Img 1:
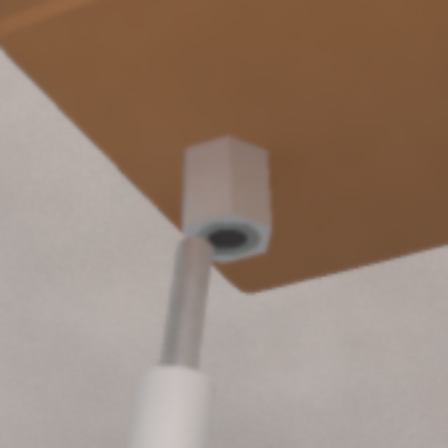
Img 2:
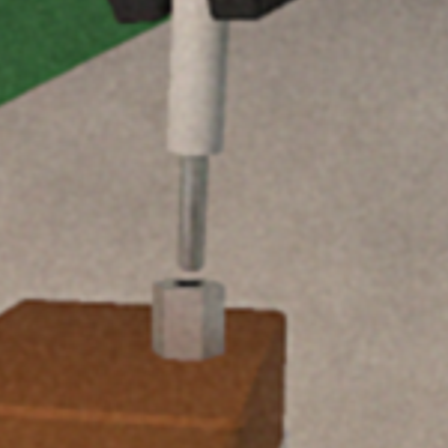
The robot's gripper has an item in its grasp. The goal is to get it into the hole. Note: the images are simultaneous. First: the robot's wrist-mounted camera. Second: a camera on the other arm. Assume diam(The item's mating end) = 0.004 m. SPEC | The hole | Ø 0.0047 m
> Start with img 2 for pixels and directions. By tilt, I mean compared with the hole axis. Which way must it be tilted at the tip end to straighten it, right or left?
right
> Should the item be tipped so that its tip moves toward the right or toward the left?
Its tip should move toward the right.
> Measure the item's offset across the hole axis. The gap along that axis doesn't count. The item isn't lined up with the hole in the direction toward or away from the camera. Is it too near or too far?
Too near
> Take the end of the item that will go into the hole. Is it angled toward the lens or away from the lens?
Away from the lens
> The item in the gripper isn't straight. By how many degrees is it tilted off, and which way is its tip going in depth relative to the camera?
9°, tip away from the camera
